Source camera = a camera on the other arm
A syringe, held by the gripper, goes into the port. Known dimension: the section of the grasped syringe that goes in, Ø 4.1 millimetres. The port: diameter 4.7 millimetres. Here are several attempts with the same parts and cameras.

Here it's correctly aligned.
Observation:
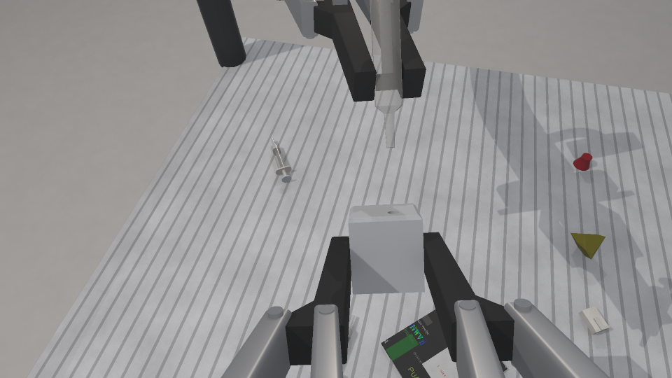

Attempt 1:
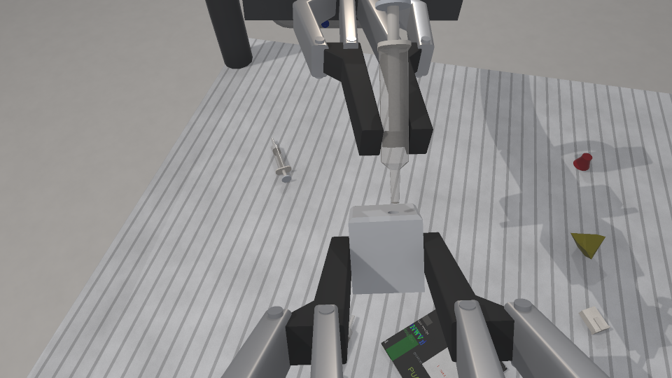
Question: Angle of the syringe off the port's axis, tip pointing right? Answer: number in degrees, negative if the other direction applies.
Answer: -2

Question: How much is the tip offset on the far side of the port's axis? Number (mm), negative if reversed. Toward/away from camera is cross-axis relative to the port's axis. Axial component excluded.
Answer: -3.9

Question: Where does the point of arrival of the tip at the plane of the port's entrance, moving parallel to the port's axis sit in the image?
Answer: [395, 214]

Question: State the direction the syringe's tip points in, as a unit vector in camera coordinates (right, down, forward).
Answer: [0.04, 0.98, 0.17]

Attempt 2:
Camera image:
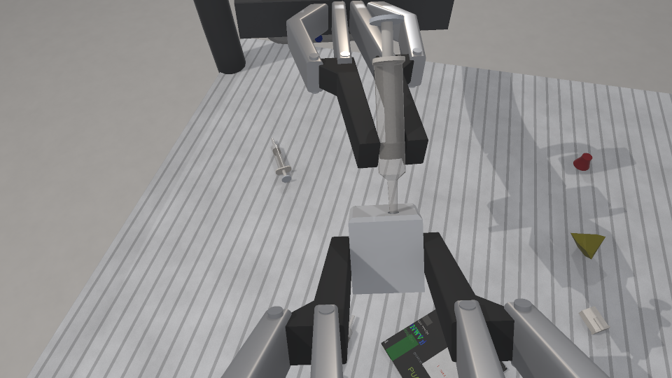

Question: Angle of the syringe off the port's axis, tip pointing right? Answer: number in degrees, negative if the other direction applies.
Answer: 0

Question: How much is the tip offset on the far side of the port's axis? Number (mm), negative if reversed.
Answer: 0.2

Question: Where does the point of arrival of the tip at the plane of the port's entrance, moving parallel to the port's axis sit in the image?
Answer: [393, 212]

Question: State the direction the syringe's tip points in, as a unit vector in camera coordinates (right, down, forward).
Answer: [0.06, 0.98, 0.20]

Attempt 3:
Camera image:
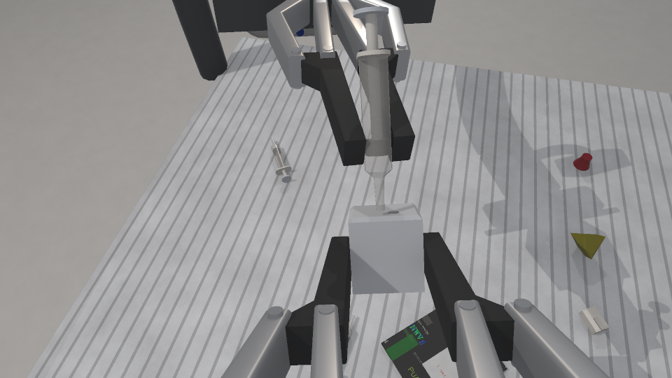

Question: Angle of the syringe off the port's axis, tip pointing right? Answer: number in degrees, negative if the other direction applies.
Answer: 0

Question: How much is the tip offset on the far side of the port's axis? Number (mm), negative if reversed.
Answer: -4.1

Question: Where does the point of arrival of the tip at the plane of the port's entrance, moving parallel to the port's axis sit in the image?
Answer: [380, 215]

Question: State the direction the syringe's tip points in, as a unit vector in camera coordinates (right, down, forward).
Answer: [0.07, 0.98, 0.21]

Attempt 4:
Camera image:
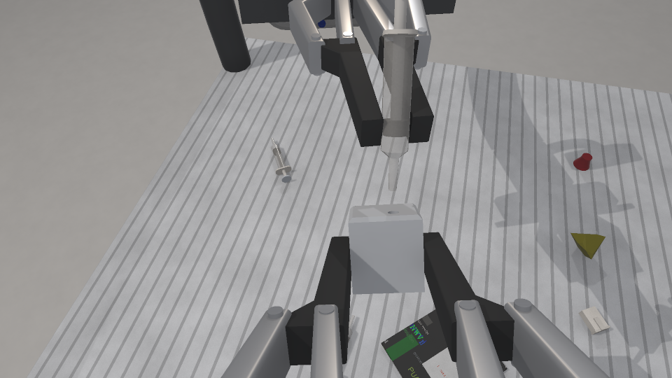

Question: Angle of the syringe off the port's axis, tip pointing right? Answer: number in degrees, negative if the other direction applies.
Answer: -5

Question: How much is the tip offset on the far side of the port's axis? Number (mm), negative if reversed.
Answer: -0.2

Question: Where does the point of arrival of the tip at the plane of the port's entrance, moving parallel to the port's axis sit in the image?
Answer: [393, 212]

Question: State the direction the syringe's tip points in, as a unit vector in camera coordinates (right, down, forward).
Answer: [0.00, 0.96, 0.29]

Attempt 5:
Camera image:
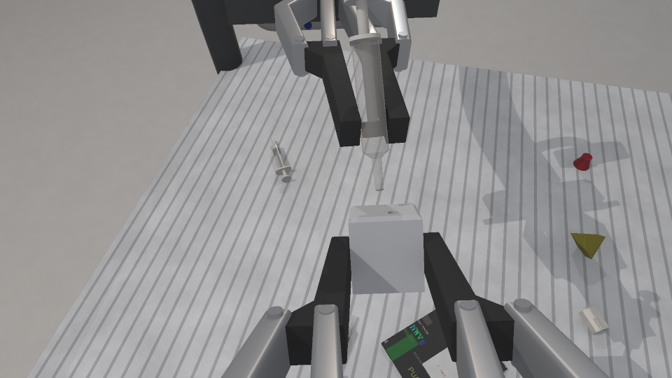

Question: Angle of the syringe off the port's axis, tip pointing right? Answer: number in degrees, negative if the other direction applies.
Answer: 3

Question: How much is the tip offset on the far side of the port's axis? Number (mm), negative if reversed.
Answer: 3.0

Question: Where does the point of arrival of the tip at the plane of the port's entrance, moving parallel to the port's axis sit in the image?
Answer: [380, 211]

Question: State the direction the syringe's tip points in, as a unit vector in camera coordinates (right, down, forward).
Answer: [0.12, 0.97, 0.20]

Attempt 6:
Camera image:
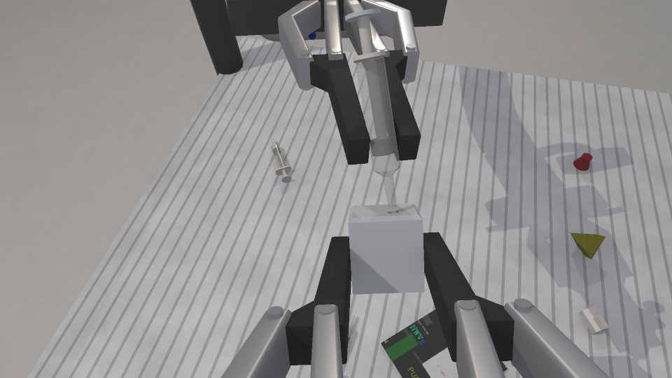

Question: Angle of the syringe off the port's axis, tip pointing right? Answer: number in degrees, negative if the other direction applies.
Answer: 6

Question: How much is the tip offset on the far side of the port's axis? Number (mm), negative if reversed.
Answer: -0.1

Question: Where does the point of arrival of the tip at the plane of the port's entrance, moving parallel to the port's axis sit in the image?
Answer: [393, 212]

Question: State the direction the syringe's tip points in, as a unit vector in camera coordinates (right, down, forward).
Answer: [0.18, 0.95, 0.24]

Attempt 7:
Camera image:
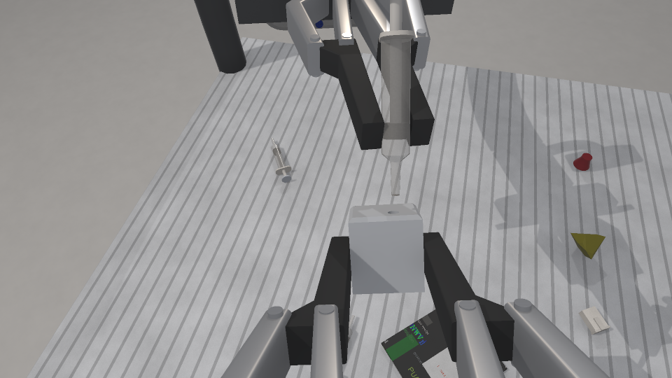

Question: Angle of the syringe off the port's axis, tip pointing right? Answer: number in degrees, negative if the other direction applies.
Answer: -2

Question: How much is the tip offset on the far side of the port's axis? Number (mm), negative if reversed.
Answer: -3.7

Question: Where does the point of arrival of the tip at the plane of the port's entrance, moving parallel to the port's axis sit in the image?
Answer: [396, 214]

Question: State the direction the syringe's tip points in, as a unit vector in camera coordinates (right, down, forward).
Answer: [0.03, 0.98, 0.21]
